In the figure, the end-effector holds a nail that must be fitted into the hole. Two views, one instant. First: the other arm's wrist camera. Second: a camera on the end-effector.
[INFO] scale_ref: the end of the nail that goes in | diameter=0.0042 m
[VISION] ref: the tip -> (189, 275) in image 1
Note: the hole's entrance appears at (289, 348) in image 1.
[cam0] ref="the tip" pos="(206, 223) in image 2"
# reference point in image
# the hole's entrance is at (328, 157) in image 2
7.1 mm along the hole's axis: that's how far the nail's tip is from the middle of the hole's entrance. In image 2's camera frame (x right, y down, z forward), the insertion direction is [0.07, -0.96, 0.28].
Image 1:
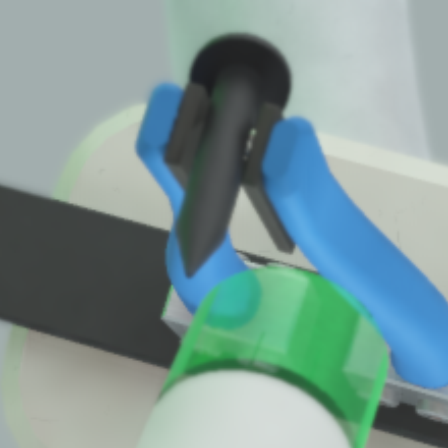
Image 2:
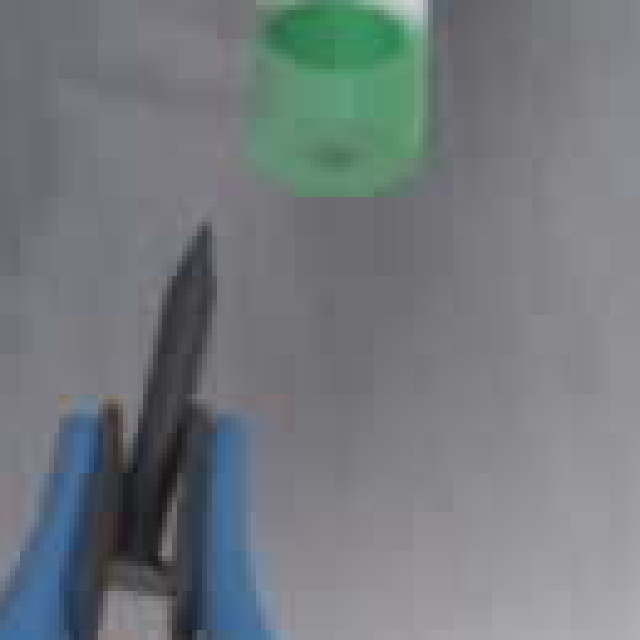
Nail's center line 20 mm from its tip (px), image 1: (224, 142)
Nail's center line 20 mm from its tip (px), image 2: (158, 449)
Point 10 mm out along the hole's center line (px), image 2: (320, 268)
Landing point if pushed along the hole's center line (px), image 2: (213, 145)
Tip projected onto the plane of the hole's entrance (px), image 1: (164, 328)
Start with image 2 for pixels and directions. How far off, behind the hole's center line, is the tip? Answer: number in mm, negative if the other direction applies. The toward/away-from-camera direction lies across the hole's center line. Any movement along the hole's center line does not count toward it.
0
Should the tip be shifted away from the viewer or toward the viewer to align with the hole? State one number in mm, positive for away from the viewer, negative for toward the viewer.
0
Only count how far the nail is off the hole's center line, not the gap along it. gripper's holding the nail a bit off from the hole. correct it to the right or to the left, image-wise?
to the right
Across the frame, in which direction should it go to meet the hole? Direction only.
right
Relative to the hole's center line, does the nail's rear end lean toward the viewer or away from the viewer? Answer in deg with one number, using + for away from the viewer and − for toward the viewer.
-1
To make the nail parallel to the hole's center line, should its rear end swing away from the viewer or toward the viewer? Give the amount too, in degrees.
Away, 1°
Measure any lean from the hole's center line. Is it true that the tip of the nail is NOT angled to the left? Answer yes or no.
yes
